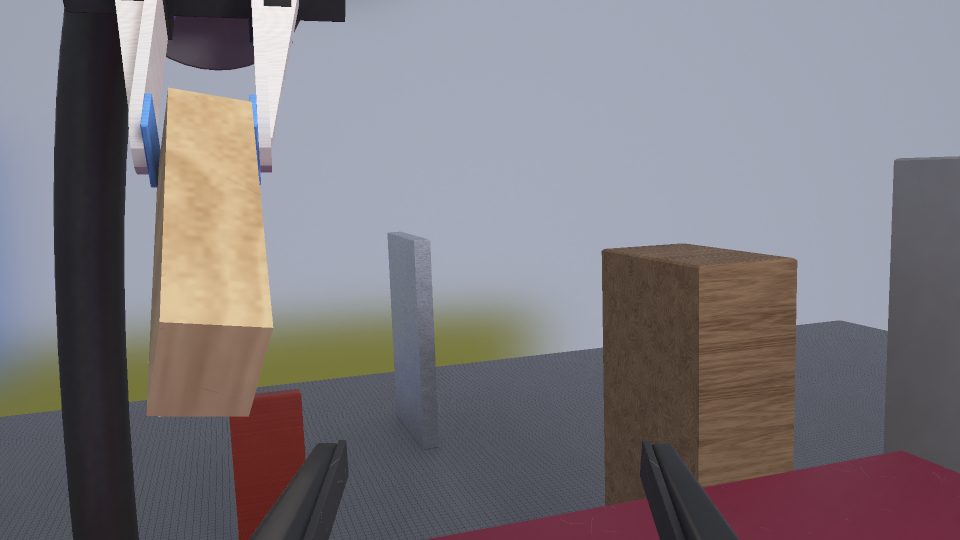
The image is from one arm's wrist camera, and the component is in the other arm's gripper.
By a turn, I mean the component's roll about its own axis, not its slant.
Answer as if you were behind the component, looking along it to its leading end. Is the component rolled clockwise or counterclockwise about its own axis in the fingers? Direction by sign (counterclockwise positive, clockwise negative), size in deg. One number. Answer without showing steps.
12
